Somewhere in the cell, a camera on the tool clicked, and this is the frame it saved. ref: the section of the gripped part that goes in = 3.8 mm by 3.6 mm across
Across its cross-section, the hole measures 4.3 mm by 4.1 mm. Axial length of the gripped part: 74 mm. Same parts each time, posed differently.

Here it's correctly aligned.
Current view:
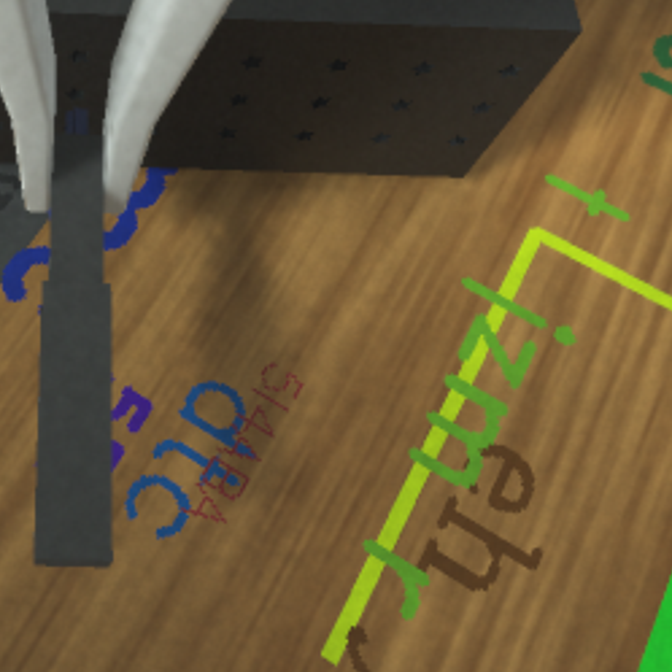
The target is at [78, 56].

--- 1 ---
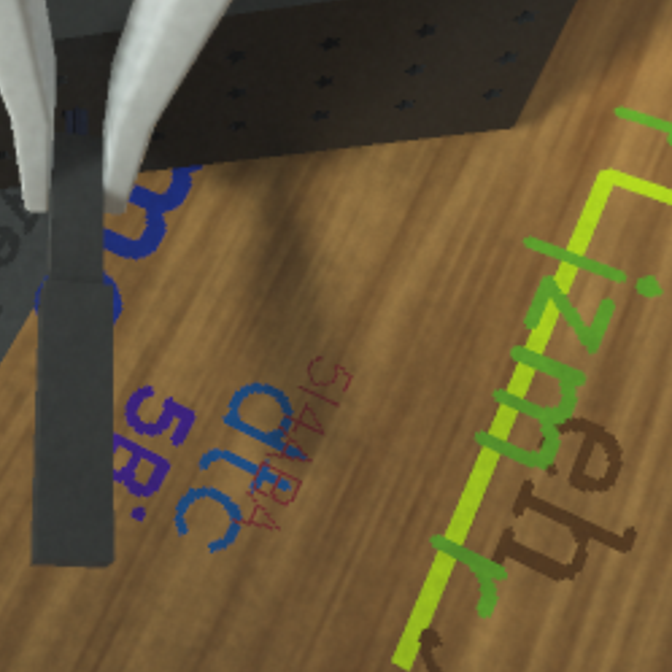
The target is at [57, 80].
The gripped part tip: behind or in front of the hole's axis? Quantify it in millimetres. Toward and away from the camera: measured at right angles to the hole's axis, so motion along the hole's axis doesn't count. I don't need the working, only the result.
Behind, 0.5 mm

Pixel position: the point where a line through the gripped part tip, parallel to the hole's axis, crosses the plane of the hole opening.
[75, 81]

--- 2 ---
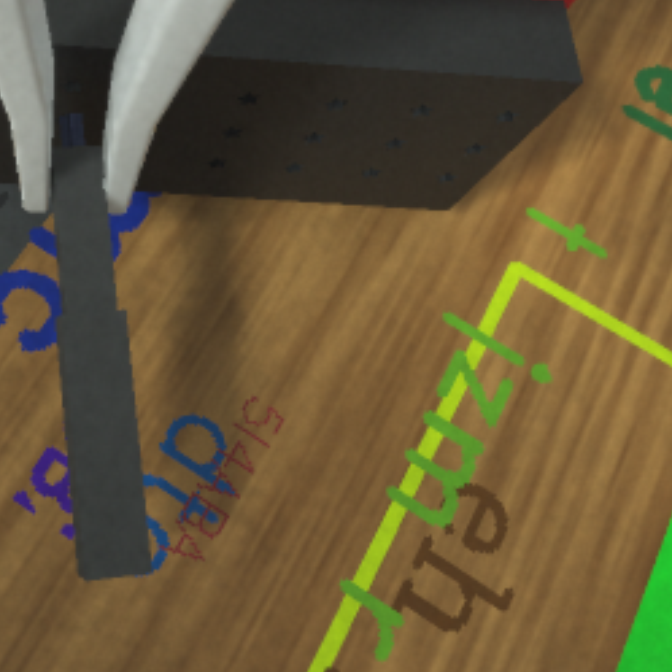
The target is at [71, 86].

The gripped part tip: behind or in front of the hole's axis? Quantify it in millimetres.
0.0 mm

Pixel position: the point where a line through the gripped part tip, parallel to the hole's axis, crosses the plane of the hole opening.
[71, 86]

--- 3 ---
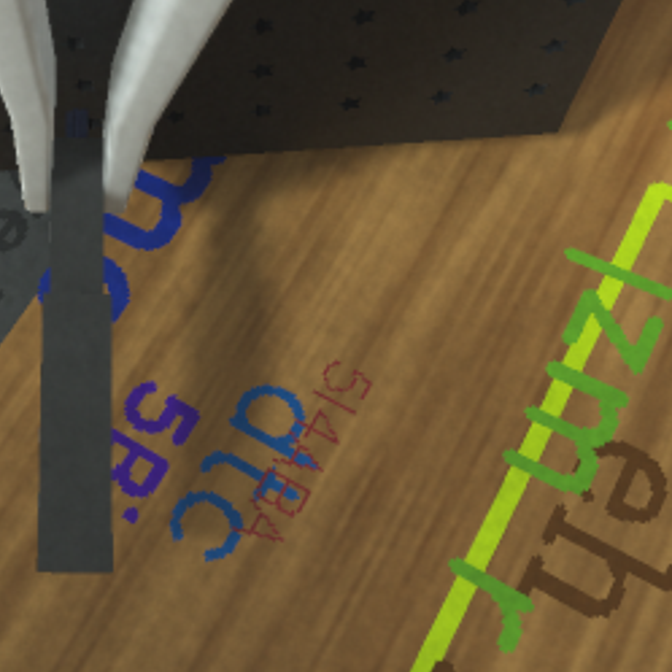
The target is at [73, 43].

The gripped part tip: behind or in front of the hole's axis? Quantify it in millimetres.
Behind, 8.8 mm

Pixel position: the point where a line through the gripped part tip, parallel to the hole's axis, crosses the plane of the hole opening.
[78, 77]

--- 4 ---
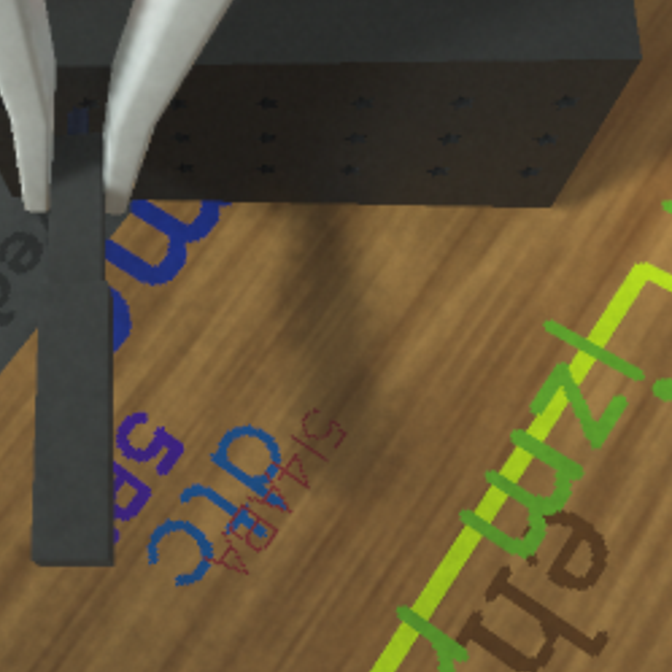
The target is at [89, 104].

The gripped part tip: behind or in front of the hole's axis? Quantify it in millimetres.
In front, 3.5 mm

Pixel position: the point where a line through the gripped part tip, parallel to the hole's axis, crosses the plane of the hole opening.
[81, 92]

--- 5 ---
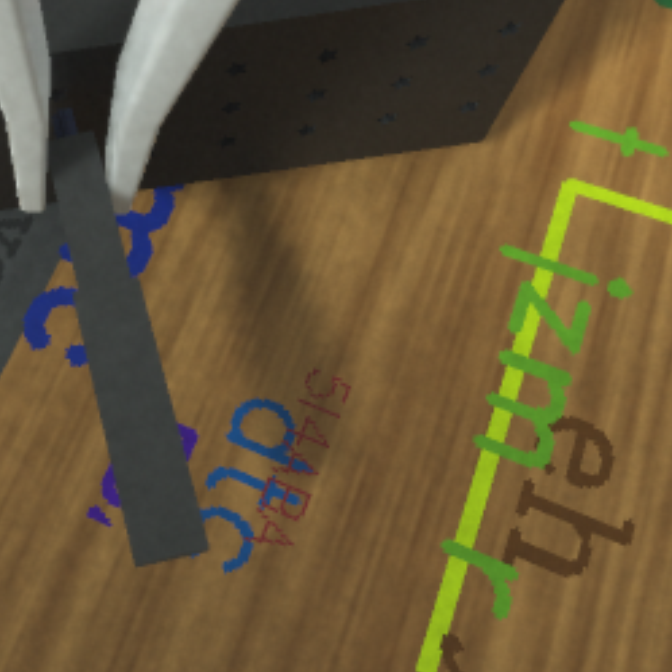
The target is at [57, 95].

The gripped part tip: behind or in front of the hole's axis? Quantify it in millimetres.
Behind, 1.2 mm

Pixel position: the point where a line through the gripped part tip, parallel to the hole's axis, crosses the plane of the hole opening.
[60, 99]

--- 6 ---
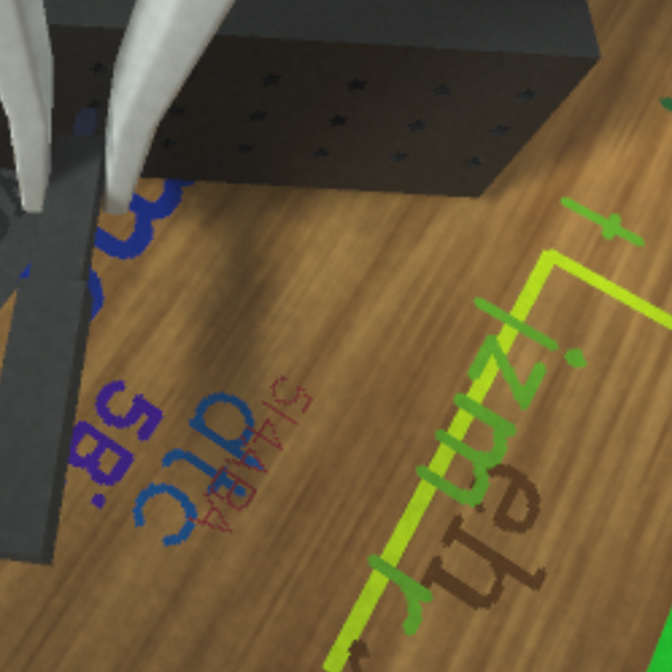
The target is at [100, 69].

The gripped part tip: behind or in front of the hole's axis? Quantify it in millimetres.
In front, 3.0 mm

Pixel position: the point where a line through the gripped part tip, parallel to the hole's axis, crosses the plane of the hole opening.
[90, 58]
